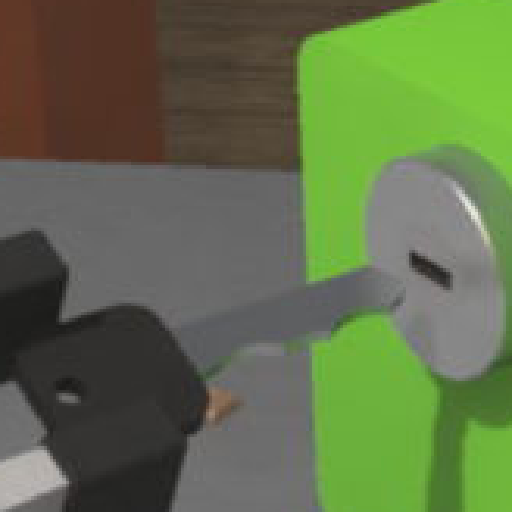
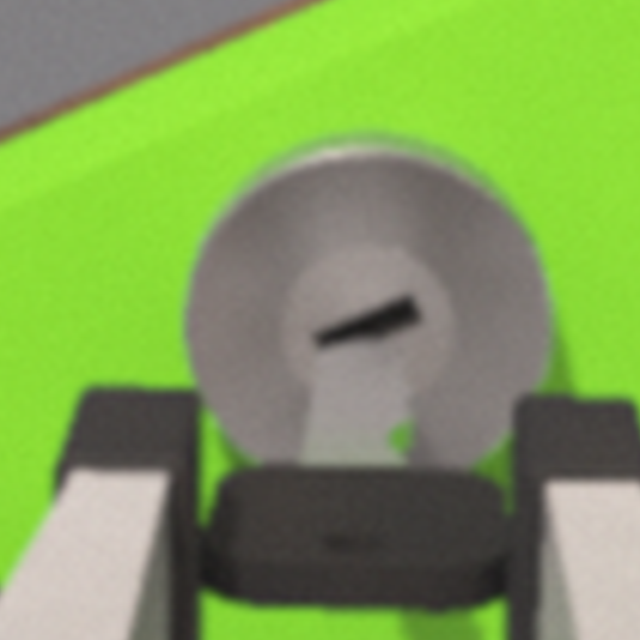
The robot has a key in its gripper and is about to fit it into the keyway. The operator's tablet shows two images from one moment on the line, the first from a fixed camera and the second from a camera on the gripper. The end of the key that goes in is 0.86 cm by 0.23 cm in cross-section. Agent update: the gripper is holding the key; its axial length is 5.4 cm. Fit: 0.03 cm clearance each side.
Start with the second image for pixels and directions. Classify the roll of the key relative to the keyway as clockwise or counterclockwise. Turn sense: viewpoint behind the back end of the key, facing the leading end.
Clockwise
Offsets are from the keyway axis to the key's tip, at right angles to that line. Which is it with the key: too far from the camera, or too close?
Too far from the camera, 0.9 mm.
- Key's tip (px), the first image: [399, 287]
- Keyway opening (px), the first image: [430, 270]
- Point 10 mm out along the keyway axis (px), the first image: [369, 292]
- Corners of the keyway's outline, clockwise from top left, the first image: [409, 248], [450, 272], [451, 292], [410, 268]
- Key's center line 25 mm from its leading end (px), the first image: [239, 341]
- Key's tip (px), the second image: [372, 355]
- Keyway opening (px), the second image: [367, 328]
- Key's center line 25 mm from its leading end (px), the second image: [364, 449]
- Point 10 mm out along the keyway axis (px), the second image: [367, 361]
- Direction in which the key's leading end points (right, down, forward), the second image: [0.03, -0.29, 0.96]
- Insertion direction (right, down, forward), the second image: [0.01, -0.29, 0.96]
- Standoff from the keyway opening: 5.1 mm
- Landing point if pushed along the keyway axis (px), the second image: [372, 338]
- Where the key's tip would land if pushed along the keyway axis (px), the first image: [430, 276]
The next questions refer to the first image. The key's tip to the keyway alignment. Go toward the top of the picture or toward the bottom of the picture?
Up
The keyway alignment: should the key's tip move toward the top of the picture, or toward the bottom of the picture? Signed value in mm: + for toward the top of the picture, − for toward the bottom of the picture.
+0.8
